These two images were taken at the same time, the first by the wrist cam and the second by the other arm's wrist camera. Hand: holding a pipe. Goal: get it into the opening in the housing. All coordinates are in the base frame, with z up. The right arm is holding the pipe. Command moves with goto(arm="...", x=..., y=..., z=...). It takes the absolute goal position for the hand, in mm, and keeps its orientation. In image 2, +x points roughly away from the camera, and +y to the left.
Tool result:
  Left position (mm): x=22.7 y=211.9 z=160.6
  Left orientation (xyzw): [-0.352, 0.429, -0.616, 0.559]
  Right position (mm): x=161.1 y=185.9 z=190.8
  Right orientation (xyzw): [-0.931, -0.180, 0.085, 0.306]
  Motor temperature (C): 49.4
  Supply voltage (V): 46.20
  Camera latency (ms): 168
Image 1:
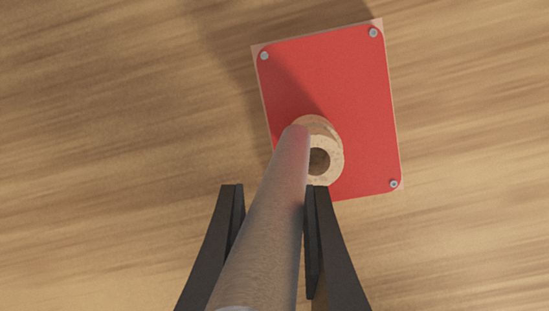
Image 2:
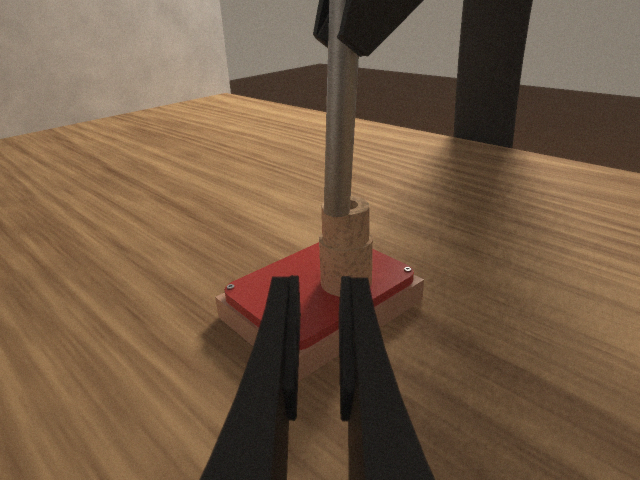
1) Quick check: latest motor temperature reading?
49.4 C

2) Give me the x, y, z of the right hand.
x=161.1 y=185.9 z=190.8
